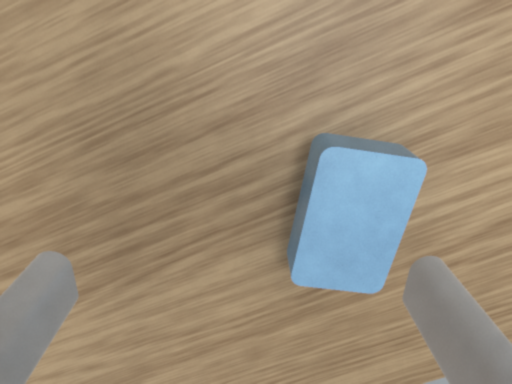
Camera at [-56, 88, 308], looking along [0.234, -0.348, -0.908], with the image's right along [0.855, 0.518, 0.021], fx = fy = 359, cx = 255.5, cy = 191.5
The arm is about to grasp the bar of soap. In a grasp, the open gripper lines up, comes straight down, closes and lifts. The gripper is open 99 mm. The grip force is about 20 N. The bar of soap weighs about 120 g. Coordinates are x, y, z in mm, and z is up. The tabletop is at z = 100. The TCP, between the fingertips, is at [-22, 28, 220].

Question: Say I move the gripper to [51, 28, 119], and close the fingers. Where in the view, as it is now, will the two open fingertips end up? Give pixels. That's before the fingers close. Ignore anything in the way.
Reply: [267, 220] and [429, 222]

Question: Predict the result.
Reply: It's held firmly, and lifts cleanly.
